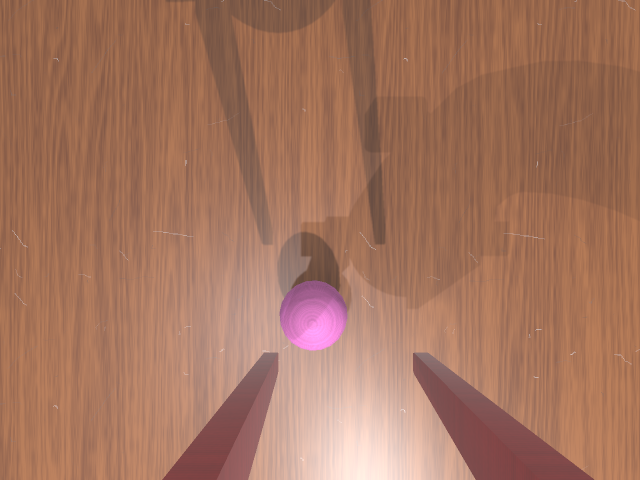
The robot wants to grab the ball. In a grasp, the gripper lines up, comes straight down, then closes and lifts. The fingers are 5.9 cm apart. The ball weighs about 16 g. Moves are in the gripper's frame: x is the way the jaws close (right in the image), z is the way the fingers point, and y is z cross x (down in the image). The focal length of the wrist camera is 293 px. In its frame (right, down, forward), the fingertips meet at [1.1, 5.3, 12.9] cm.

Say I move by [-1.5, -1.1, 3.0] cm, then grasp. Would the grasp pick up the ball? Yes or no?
Yes

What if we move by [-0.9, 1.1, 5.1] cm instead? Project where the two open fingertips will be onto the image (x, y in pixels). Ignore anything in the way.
[277, 344] and [373, 344]
